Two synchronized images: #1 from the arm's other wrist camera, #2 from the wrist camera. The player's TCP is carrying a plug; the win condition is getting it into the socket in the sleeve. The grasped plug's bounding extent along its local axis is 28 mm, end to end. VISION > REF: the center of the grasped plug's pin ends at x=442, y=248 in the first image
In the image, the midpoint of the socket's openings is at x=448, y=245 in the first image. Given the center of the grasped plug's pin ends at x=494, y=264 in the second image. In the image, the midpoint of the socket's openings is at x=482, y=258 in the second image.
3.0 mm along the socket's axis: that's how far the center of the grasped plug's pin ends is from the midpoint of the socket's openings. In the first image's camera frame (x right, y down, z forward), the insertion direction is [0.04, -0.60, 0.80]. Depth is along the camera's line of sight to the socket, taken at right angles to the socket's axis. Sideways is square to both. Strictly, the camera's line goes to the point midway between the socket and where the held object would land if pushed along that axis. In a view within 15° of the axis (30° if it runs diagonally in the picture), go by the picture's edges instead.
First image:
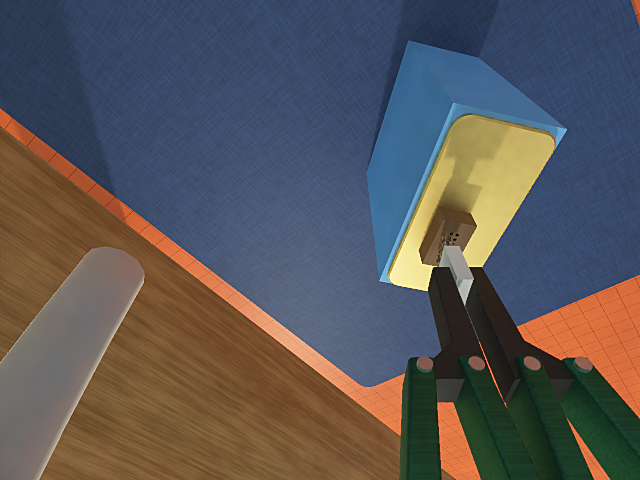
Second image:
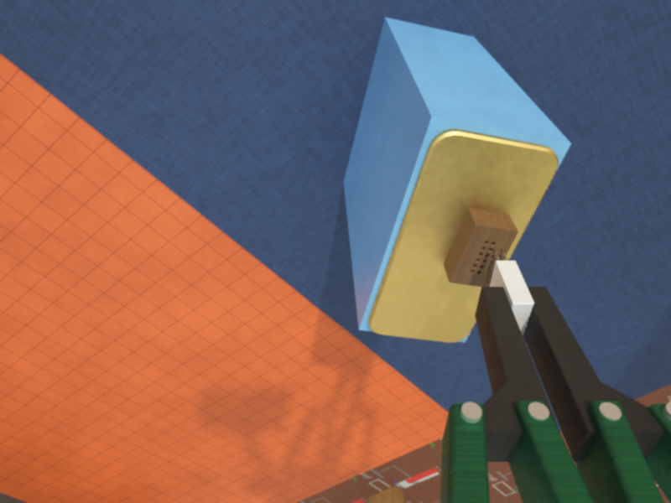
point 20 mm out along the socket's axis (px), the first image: x=459, y=276
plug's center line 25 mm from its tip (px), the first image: x=458, y=289
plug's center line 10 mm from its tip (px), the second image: x=501, y=284
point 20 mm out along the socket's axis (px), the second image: x=499, y=298
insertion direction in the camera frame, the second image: [-0.04, -0.61, 0.79]
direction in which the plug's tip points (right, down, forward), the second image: [0.00, -0.61, 0.79]
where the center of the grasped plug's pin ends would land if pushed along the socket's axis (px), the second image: x=491, y=259
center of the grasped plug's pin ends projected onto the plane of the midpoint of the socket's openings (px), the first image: x=441, y=244
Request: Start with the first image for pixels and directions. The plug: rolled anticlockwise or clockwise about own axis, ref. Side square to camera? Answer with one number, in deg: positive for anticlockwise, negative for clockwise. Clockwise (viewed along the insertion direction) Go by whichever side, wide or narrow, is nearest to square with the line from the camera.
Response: -27
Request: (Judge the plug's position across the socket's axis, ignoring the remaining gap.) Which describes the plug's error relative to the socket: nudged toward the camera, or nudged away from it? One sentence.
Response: It's nudged toward the camera.
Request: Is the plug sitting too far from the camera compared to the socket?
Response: No
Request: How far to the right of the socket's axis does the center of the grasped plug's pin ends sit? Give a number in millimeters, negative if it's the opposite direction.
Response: -2.7
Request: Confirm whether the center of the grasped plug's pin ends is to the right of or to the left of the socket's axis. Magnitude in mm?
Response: left, 2.7 mm
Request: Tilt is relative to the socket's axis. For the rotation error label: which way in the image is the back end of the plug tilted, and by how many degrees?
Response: Right, 2°
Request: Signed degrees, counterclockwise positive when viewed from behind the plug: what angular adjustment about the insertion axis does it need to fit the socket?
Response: -12
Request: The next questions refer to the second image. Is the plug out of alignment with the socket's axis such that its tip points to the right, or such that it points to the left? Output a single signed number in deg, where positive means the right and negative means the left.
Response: +2
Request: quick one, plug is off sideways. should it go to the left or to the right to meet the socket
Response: to the left
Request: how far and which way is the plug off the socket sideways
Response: 2.6 mm right
